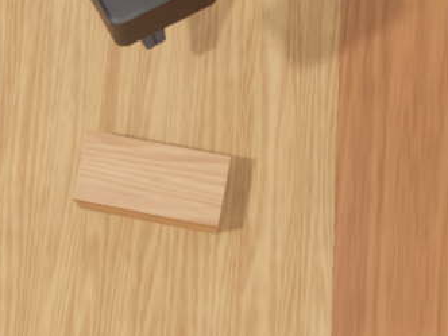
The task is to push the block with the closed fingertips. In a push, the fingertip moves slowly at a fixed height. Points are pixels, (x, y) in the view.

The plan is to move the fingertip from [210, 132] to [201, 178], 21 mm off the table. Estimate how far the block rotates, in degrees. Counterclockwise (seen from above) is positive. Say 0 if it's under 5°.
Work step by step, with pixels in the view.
In the view, it goes mostly down.
The center of mass is at [152, 183].
The push's line passes right of the center of mass.
Pushing down, right of the center of mass, turns it clockwise.
Answer: -17
